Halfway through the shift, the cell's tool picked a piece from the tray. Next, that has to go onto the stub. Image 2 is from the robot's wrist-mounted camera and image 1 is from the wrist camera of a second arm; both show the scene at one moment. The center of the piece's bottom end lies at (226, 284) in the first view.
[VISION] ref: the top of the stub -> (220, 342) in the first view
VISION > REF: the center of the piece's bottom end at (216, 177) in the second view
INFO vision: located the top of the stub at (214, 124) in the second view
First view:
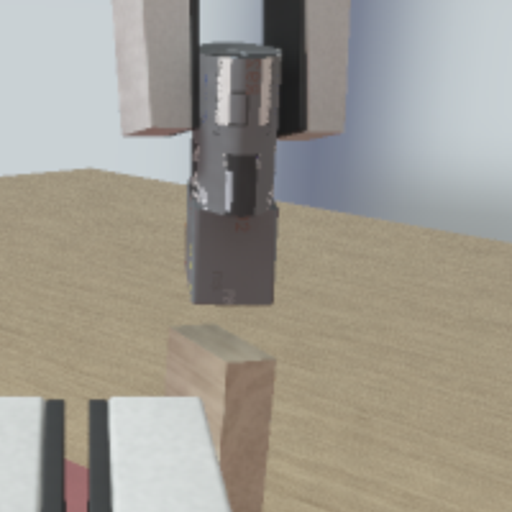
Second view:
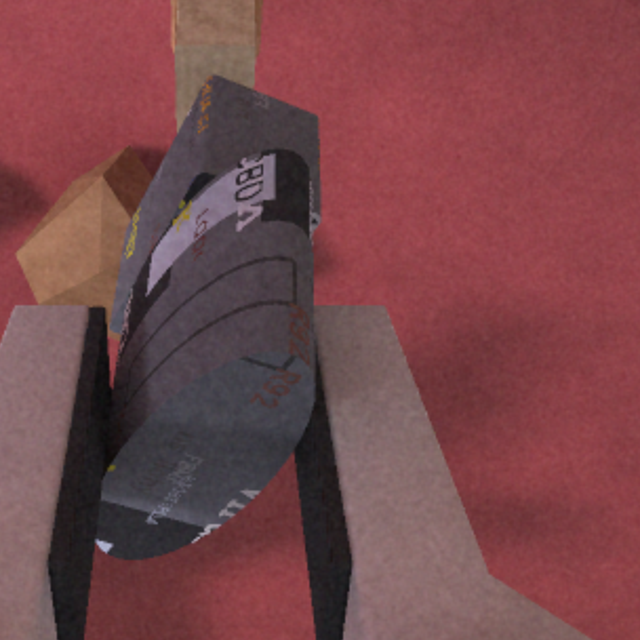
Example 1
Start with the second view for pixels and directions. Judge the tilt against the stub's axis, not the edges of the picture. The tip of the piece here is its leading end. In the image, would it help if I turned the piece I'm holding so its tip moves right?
No

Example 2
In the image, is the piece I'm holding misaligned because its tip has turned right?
Yes

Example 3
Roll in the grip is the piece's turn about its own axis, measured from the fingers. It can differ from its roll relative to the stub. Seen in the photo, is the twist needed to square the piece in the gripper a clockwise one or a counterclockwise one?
It's a counterclockwise twist.

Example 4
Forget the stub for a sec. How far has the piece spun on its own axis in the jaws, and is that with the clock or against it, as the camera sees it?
23 degrees with the clock

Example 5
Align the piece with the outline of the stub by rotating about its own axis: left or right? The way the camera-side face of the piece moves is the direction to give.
Left

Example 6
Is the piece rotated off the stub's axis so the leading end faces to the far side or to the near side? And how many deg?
1° to the near side

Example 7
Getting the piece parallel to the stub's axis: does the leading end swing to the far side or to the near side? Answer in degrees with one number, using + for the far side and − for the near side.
+1

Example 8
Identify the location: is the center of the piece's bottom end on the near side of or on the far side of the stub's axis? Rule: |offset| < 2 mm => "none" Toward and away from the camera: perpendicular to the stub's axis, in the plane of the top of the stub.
none
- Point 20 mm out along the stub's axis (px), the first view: (229, 232)
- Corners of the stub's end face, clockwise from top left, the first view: (168, 326), (214, 323), (277, 359), (227, 362)
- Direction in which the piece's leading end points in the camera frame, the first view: [0.00, 0.95, 0.32]
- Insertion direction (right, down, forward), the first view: [-0.04, 0.96, 0.29]
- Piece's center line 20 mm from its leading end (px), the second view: (205, 303)
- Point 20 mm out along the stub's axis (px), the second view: (212, 233)
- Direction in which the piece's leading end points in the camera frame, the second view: [0.07, -0.73, 0.68]
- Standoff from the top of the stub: 10.6 mm
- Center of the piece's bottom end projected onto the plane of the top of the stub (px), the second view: (217, 123)
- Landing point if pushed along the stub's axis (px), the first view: (221, 341)
